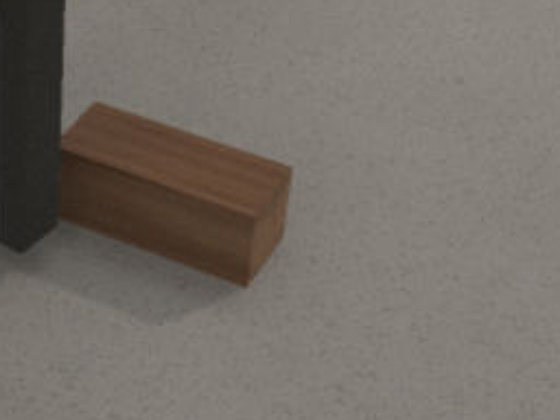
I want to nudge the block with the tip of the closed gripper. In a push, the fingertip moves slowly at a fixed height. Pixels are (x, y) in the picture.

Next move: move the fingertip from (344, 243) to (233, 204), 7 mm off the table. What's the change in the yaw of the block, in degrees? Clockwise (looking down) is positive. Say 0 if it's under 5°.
-7
